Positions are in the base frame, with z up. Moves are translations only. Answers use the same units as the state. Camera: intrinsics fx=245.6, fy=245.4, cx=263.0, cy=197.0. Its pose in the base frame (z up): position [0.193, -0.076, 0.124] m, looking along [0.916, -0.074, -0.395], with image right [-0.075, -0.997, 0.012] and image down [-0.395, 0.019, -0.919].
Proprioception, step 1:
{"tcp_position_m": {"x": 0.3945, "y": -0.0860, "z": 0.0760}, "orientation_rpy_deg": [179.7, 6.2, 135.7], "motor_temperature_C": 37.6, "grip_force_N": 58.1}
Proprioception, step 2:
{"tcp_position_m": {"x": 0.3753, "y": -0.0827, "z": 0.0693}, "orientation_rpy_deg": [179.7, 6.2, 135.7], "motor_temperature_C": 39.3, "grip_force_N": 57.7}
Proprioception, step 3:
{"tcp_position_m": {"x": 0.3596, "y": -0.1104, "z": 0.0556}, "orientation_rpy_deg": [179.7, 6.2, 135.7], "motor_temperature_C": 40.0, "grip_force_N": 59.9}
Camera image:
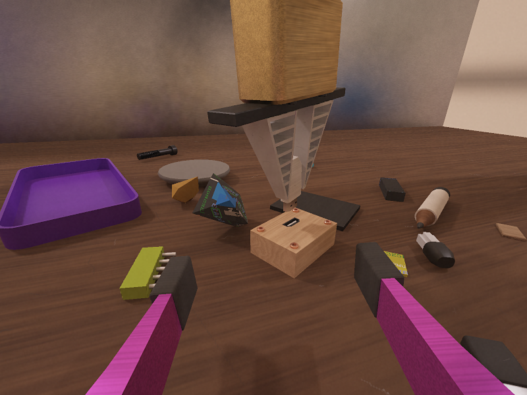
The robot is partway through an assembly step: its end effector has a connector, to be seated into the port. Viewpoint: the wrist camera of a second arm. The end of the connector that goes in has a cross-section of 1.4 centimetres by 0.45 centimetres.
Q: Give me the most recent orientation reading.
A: [179.7, 6.2, 135.7]

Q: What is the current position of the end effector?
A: {"x": 0.3596, "y": -0.1104, "z": 0.0556}

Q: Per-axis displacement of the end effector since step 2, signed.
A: {"x": -0.0157, "y": -0.0277, "z": -0.0137}
